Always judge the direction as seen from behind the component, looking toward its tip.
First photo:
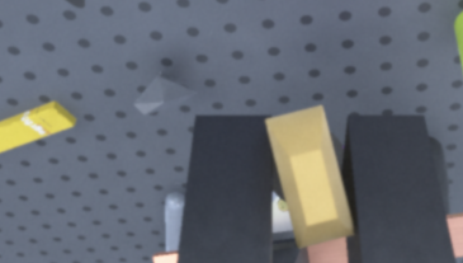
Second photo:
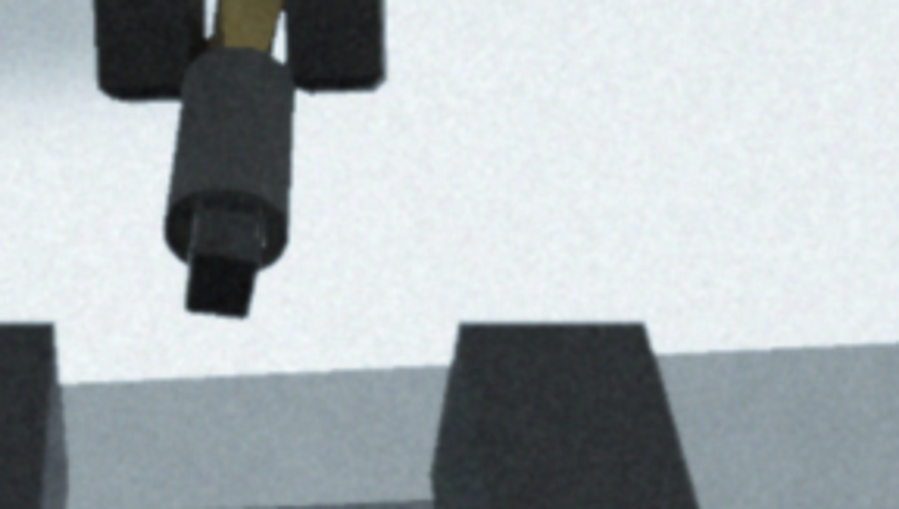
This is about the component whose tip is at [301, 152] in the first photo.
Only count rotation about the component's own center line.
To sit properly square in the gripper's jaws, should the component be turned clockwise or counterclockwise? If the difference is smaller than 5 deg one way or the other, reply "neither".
Clockwise
